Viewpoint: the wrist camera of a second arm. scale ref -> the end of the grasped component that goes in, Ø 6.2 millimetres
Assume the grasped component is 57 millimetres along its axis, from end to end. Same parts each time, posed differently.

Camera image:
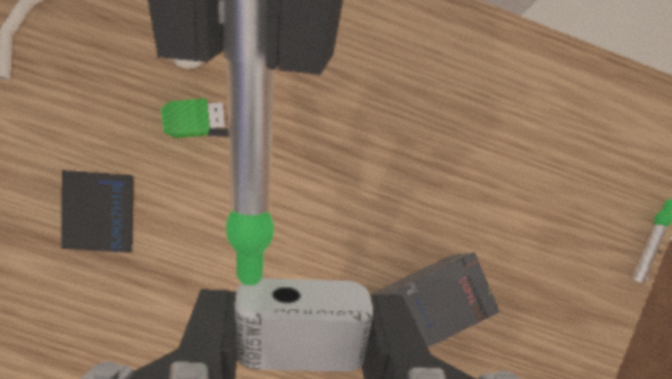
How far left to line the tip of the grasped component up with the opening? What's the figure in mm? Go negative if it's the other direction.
-8.5
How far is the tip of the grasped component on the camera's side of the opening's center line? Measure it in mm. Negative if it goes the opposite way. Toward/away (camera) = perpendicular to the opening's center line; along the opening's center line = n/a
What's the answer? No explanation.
-5.4
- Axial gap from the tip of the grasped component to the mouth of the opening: 0.2 mm

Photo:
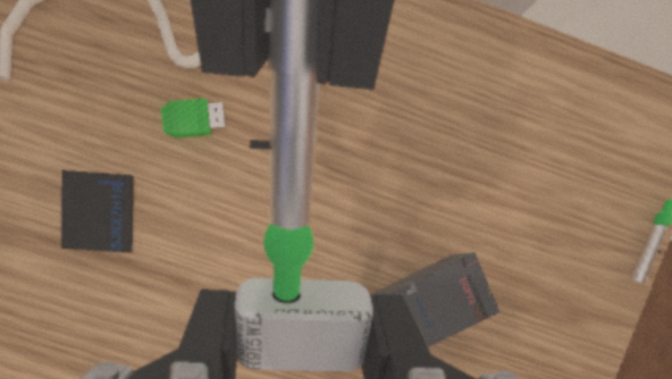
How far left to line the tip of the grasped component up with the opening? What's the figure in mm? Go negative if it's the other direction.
0.0
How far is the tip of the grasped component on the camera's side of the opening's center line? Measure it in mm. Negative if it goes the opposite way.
-0.1
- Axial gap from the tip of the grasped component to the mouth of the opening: 0.2 mm

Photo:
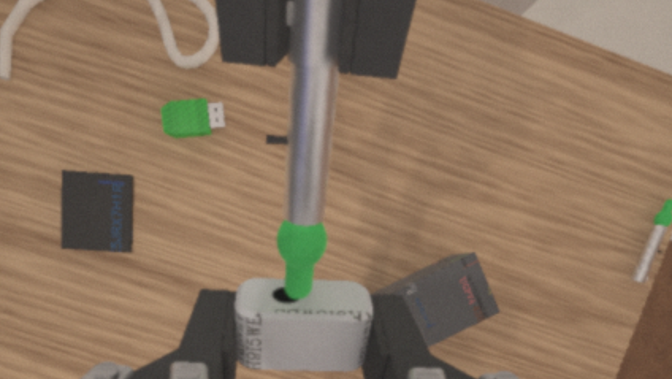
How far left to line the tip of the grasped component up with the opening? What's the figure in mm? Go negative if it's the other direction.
2.6
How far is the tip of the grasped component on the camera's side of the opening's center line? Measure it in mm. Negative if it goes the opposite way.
0.6
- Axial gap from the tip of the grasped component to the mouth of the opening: 1.1 mm

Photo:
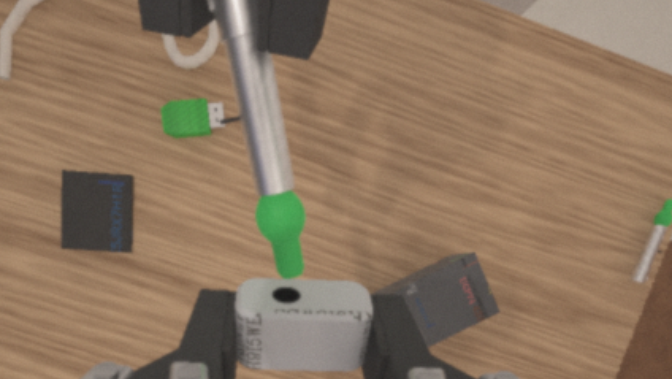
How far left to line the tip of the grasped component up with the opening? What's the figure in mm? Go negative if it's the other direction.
1.0
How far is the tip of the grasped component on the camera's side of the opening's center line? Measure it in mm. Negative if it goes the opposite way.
-1.1
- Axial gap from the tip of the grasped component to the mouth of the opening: 4.7 mm
